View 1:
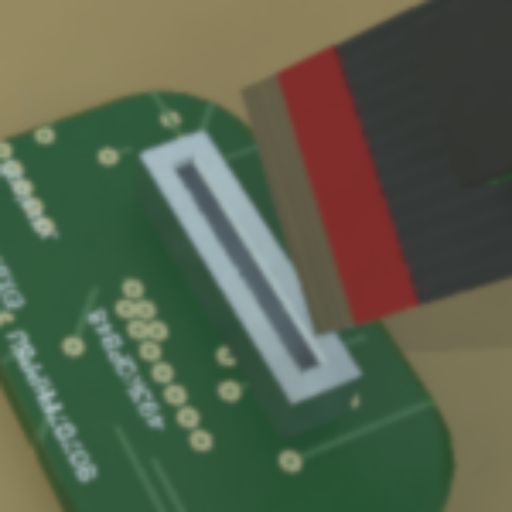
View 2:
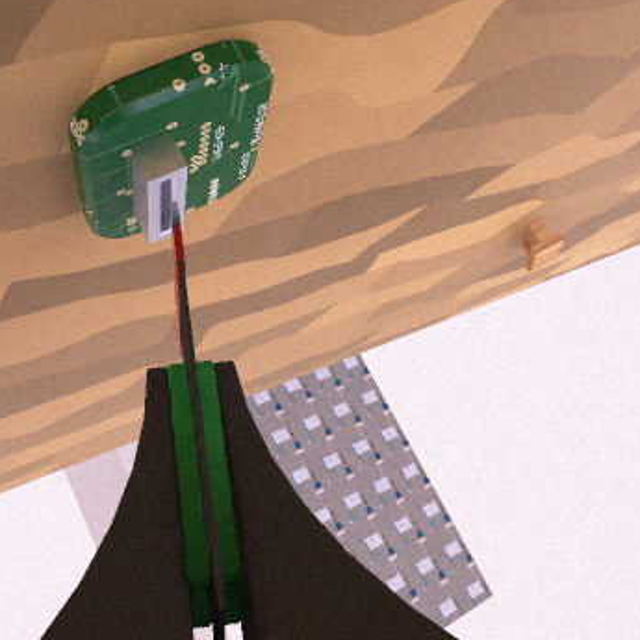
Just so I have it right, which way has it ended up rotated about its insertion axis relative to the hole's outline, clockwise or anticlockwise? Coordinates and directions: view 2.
Clockwise
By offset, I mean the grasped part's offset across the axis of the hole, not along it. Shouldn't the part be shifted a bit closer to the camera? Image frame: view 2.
No
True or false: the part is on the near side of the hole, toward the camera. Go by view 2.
True
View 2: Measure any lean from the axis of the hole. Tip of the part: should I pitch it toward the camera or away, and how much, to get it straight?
Toward, 29.3°
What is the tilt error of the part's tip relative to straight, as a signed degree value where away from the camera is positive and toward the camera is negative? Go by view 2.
+29.3°
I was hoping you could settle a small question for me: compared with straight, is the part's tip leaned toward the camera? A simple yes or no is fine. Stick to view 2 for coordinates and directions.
No
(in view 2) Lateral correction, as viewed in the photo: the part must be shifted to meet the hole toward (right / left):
Right
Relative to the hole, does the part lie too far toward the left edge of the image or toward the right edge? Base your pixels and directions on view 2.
It lies too far toward the left edge.
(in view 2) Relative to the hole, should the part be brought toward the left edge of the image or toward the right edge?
It should be brought toward the right edge.
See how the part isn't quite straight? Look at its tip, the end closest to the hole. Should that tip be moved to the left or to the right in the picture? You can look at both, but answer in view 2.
Left
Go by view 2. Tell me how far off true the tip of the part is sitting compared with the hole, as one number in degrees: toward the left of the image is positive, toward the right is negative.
-13.7°
